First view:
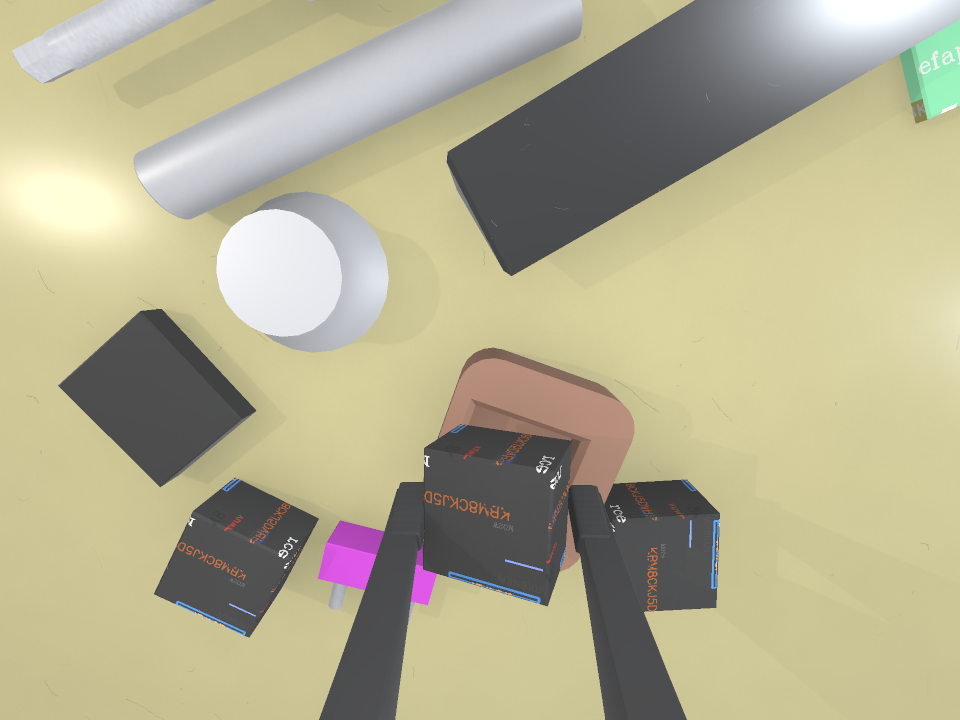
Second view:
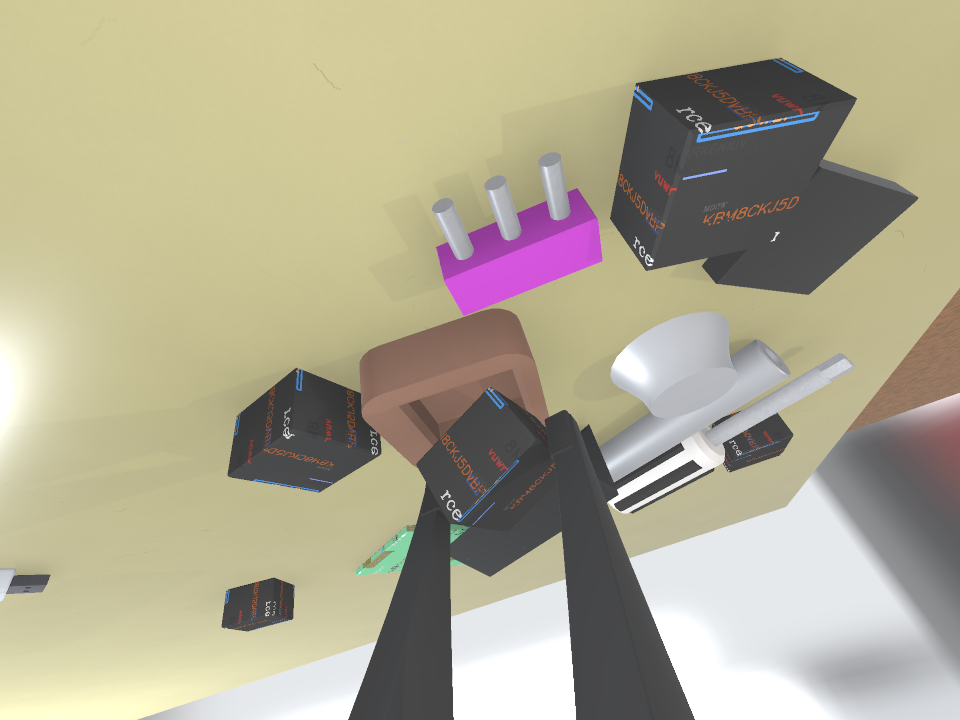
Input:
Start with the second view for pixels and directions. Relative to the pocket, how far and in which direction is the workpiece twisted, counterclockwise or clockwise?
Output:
It's twisted 19° counterclockwise.
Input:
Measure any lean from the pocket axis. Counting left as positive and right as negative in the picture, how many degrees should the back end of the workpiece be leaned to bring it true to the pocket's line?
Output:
20°
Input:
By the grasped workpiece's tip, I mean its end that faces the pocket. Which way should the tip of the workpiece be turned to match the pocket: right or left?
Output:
Right
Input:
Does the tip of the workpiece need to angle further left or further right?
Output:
Further right
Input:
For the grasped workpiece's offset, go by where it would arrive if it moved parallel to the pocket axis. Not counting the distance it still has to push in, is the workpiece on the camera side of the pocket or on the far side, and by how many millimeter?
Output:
On the far side, 1.0 mm.
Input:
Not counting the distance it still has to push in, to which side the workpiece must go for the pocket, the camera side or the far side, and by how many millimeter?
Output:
To the camera side, 1.0 mm.
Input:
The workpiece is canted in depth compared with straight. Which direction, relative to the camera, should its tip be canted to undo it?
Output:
Toward the camera
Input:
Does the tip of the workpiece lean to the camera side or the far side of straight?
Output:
It leans to the far side, by 8°.
